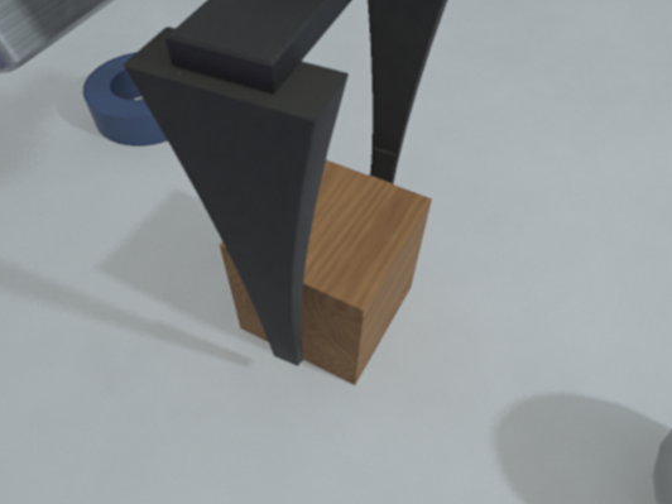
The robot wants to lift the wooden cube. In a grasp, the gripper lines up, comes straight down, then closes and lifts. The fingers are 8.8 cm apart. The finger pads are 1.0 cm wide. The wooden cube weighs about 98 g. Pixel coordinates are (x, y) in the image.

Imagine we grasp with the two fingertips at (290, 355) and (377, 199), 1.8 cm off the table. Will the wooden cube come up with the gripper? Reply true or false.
true
